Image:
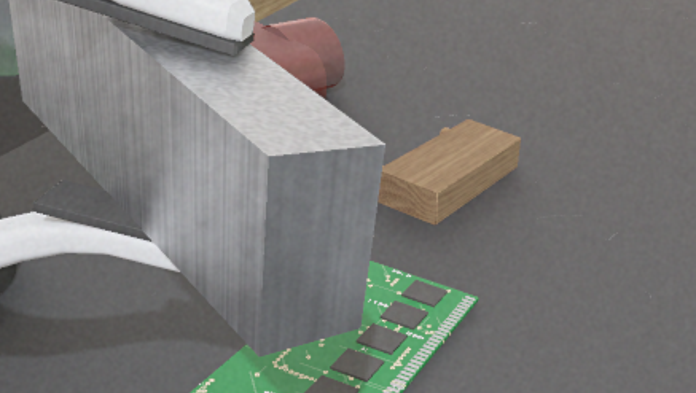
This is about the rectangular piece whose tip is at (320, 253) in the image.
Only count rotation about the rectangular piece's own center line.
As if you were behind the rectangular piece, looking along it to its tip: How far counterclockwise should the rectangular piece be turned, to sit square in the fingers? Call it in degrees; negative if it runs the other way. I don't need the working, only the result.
6
